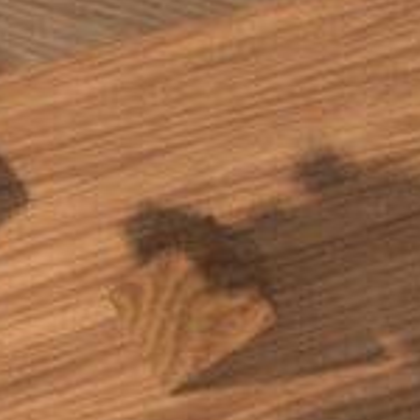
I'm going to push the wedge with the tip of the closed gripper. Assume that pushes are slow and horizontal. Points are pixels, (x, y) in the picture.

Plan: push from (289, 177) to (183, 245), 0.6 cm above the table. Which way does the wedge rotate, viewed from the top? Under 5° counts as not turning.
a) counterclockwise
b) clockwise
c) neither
a
